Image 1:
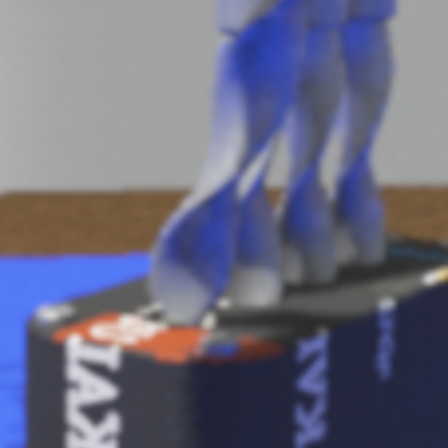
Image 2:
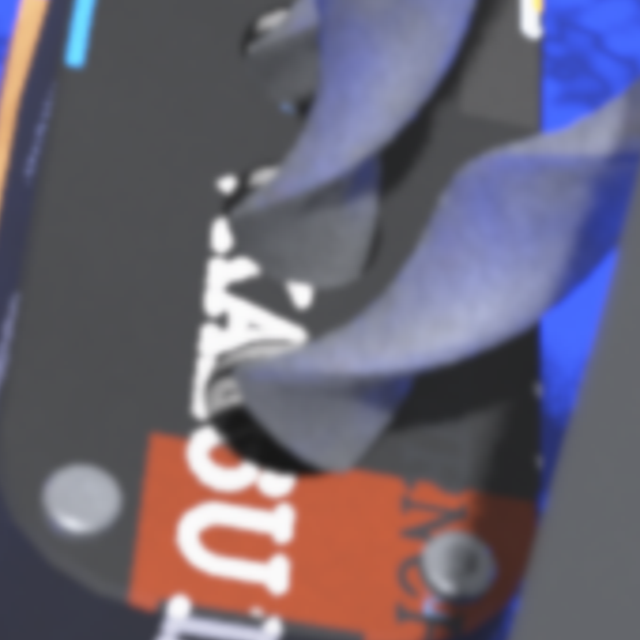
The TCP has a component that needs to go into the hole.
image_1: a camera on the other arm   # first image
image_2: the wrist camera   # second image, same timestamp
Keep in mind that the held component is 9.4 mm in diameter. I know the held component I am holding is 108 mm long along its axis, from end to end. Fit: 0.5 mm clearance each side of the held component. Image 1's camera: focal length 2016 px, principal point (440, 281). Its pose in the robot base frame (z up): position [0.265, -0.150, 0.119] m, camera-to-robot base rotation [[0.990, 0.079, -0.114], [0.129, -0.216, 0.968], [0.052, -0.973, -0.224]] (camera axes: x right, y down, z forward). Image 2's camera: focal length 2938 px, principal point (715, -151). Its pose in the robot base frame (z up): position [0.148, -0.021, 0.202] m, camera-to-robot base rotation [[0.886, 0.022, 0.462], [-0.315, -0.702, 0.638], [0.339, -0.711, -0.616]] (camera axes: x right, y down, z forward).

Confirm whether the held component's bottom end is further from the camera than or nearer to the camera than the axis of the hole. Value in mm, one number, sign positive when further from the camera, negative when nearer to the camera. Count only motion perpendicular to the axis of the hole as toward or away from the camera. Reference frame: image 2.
-2.0

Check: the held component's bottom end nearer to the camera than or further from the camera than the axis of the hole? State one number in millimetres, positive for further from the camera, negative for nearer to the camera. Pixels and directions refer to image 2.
-2.0
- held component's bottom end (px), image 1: (175, 307)
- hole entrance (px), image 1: (183, 318)
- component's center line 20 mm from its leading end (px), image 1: (229, 157)
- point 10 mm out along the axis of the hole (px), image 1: (185, 235)
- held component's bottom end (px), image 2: (293, 418)
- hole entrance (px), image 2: (287, 406)
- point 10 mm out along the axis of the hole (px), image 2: (329, 304)
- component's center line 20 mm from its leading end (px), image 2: (497, 247)
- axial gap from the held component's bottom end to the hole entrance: 1.7 mm
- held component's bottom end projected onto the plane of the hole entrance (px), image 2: (286, 435)
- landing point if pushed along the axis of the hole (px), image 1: (174, 321)

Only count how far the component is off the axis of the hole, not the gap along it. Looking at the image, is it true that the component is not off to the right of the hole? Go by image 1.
Yes
